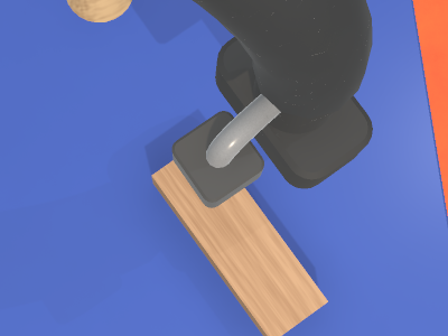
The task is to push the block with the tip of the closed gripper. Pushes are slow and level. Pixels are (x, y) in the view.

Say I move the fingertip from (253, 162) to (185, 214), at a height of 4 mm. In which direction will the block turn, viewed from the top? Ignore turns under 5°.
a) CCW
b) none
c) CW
a
